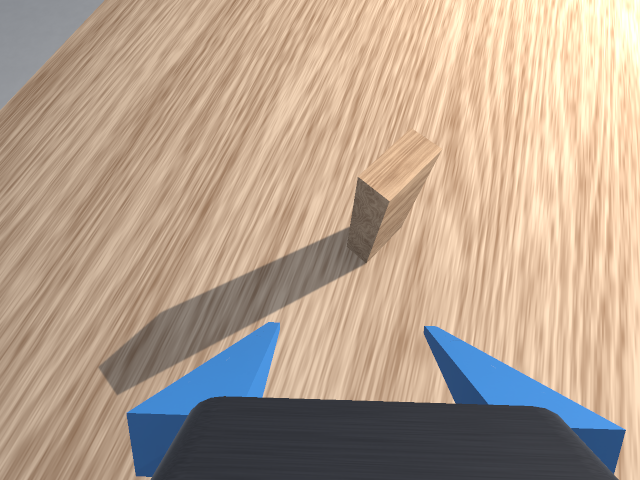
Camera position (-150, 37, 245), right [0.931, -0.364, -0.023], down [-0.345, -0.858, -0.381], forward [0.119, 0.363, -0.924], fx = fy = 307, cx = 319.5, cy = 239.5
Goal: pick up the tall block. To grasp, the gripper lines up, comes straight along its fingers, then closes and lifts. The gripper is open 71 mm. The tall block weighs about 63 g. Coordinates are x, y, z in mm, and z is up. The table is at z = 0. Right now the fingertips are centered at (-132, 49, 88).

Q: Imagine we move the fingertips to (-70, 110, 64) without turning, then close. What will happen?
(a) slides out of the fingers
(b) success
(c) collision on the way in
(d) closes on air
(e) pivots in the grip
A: b
